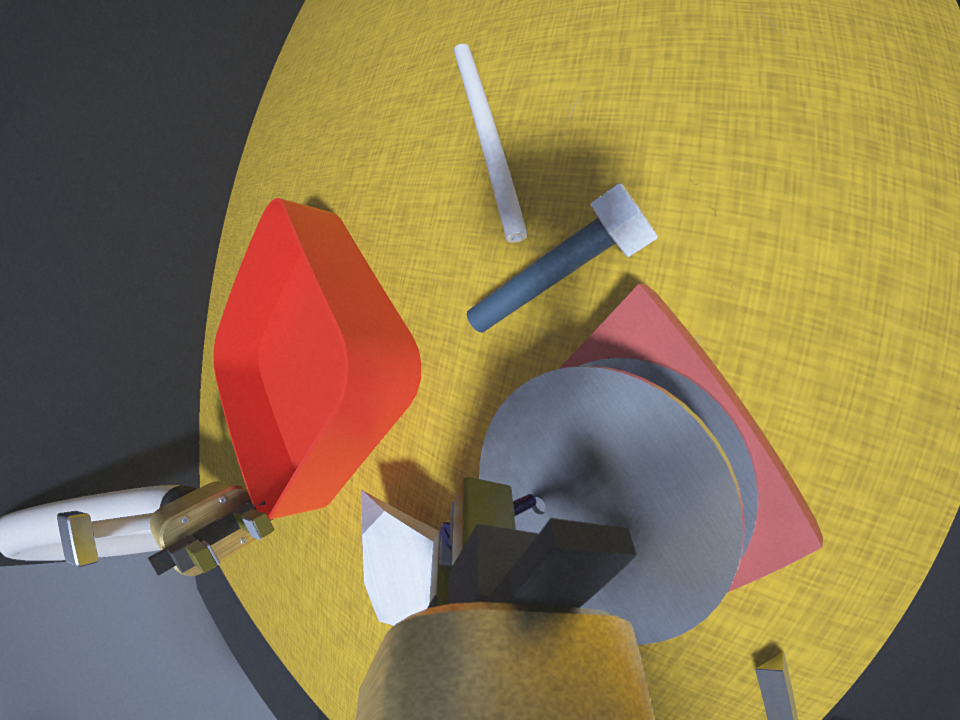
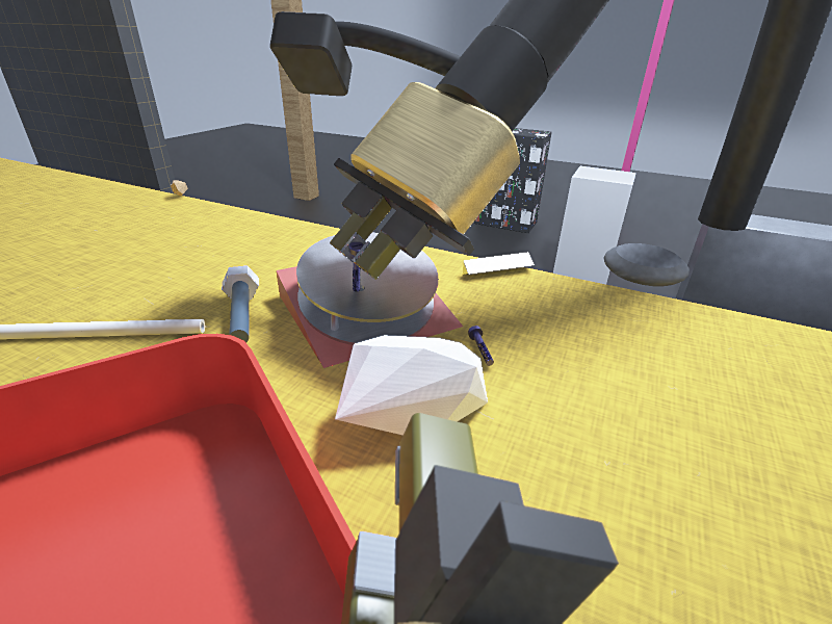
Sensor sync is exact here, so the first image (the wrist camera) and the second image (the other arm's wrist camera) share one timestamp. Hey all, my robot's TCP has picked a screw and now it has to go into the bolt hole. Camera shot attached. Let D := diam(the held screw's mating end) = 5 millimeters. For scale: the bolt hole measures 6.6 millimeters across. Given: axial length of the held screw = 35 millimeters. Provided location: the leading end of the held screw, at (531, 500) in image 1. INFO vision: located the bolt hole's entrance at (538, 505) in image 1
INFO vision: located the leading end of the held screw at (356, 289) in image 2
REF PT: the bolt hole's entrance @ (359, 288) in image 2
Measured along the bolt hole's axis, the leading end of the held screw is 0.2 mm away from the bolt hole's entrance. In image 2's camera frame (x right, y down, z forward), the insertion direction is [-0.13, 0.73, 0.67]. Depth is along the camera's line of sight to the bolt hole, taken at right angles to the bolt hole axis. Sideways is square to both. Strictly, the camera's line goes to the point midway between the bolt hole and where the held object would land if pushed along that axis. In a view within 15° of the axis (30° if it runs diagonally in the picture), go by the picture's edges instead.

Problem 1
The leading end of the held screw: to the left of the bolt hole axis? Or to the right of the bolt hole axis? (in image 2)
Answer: Left

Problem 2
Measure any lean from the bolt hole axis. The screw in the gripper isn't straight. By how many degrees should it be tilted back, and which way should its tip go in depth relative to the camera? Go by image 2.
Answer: 2°, tip toward the camera

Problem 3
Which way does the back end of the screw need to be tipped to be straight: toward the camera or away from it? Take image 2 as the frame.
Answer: The back end needs to be tipped away from the camera.

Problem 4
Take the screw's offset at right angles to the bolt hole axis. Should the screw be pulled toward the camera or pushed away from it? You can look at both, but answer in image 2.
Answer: pushed
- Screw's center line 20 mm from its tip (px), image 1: (488, 520)
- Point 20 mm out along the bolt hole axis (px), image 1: (496, 529)
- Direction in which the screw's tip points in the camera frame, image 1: [0.75, -0.09, 0.66]
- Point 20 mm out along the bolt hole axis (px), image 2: (361, 263)
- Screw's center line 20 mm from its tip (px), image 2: (356, 265)
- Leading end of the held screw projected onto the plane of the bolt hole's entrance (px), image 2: (356, 289)
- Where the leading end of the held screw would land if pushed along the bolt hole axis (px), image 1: (531, 500)

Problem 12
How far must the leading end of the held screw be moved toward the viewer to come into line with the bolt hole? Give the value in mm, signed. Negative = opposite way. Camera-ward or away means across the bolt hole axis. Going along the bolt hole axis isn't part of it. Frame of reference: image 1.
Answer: 1.2

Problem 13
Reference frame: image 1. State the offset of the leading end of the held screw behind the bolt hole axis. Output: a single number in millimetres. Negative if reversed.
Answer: 1.2
